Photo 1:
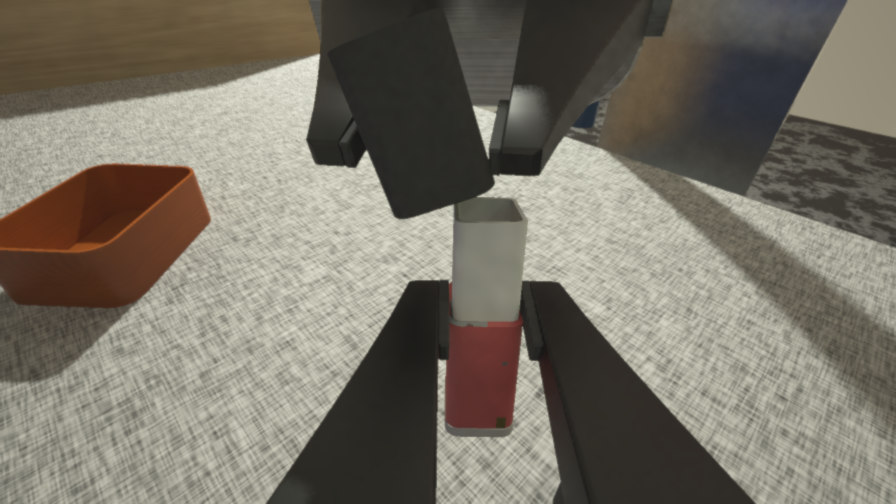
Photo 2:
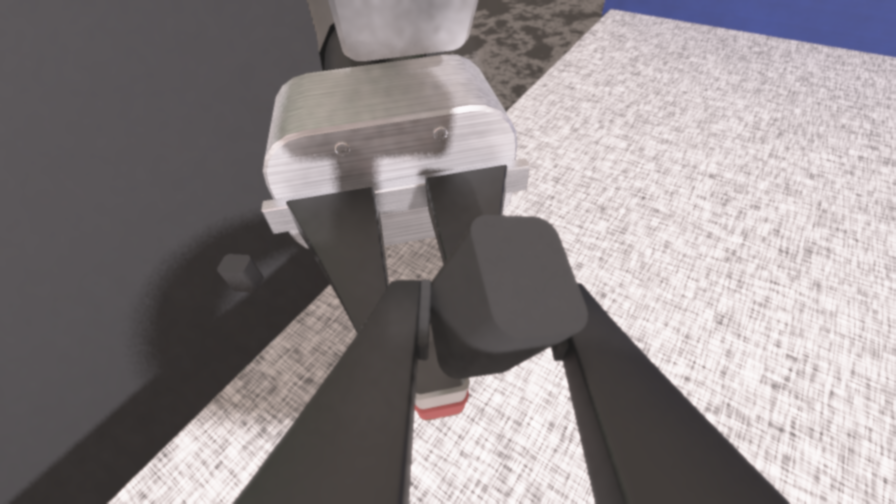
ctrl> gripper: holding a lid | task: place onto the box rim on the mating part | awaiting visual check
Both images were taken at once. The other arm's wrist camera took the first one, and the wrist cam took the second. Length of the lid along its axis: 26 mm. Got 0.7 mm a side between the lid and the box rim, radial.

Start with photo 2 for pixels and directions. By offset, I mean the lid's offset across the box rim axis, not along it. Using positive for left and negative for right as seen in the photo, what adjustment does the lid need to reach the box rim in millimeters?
+7.7 mm
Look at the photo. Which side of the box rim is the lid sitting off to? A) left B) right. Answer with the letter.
B
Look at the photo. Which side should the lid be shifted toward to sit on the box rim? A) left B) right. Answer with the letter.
A
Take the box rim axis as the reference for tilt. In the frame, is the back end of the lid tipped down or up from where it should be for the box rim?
up
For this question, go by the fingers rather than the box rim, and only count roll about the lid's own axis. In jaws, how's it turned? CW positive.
-12°
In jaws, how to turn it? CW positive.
+12°
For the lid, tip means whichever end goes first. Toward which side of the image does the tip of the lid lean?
Left
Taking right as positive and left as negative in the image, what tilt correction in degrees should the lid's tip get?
19°
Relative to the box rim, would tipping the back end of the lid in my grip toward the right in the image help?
No
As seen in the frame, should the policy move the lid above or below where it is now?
Below
